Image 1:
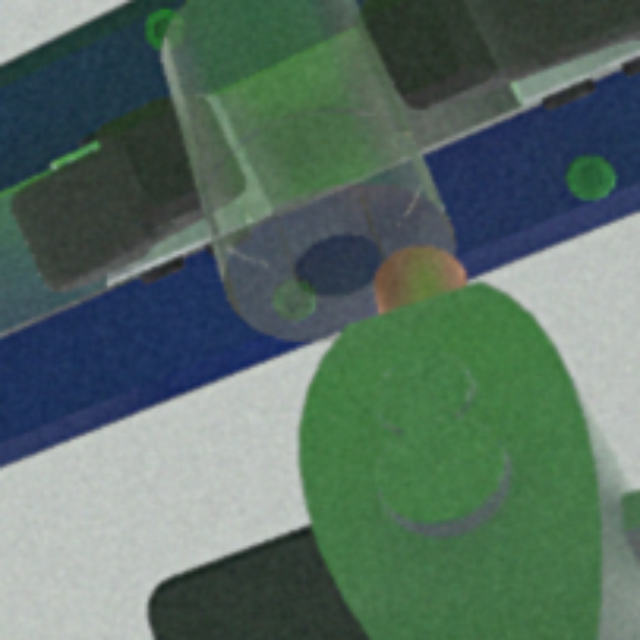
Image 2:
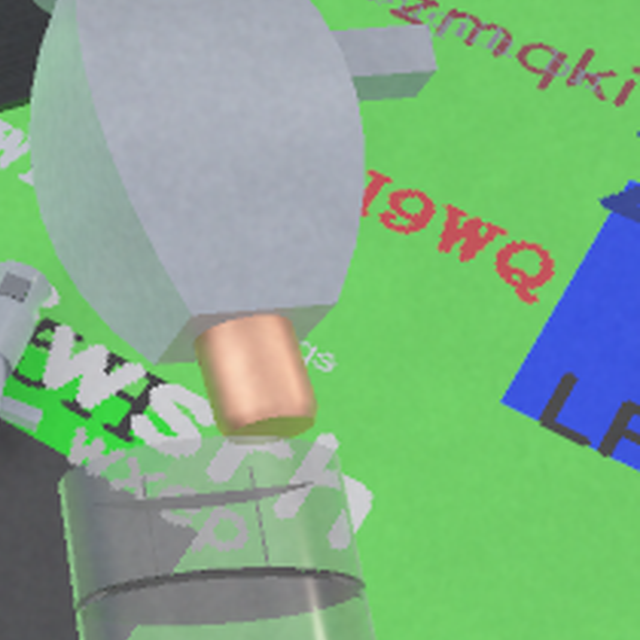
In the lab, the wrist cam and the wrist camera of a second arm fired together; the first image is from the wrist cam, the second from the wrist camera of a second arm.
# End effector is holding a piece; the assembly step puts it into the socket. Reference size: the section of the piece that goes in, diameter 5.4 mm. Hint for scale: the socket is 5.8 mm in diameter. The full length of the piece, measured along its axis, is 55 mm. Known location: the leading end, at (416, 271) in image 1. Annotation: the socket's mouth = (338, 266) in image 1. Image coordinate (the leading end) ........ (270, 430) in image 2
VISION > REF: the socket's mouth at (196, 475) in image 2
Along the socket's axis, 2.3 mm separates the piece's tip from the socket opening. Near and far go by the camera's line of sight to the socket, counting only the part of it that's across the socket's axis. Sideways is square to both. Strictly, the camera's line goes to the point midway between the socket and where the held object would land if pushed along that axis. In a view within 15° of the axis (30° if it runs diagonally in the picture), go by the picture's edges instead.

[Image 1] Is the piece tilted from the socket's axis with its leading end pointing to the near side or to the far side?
Far side
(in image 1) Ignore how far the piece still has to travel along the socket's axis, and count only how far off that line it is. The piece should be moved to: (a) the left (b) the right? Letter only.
a
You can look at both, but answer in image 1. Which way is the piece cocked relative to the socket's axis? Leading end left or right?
Right
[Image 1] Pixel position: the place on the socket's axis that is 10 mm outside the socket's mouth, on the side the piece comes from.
(379, 382)
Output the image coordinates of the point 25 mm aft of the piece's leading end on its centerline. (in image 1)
(503, 606)
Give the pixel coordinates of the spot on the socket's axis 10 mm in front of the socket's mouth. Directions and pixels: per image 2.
(167, 307)
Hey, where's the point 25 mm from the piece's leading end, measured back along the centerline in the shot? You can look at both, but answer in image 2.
(159, 53)
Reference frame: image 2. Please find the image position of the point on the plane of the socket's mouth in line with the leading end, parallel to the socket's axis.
(278, 471)
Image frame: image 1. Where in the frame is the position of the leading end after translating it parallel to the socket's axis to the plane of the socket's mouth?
(406, 246)
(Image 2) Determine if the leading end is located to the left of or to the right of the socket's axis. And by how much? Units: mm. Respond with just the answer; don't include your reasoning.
Right, 4 mm
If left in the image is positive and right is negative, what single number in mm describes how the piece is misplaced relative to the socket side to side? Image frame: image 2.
-4 mm
